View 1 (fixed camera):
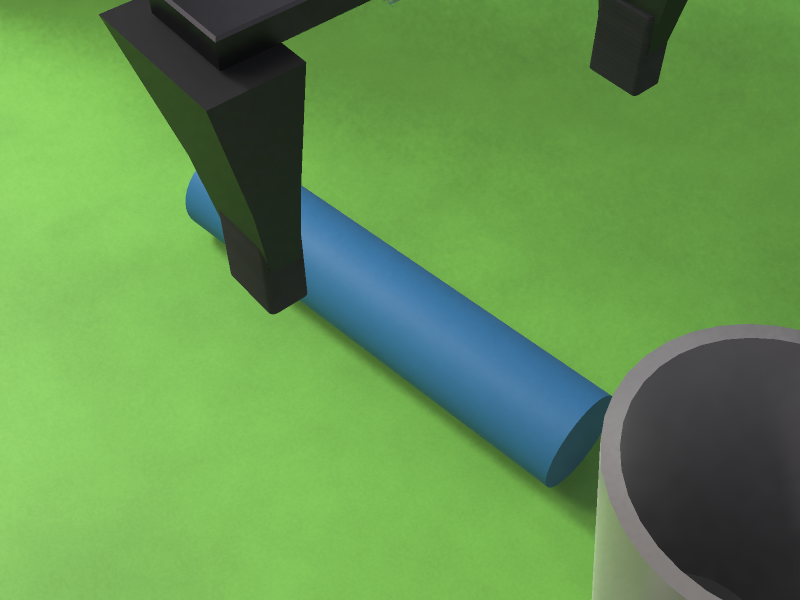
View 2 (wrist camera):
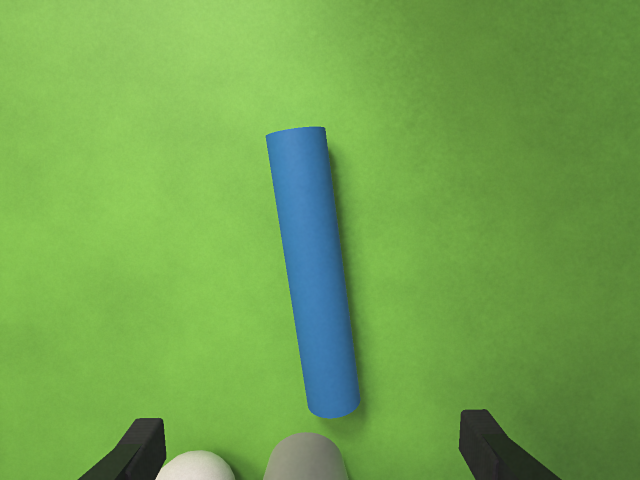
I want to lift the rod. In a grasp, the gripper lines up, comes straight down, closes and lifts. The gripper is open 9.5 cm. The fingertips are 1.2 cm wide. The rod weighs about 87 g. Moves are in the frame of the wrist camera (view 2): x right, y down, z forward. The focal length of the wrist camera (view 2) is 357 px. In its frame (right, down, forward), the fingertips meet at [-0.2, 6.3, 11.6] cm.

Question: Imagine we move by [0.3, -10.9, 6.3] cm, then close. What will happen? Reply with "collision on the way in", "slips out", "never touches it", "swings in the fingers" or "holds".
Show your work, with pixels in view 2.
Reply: Open fingertips: [225, 148] and [416, 147]
Their height above the table: 1.1 cm
Way in: clear.
The fingers overlap it by 1.8 cm from their tips.
Width at the pads: 2.9 cm
Once gripped, the pads press on it head-on.
Weight: about 87 g
Center of mass: [315, 275], 6.6 cm horizontally from the middle of where it's gripped
The pads can hold that.
Answer: holds

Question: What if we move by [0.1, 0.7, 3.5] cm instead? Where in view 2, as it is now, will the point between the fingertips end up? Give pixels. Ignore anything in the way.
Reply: [316, 404]
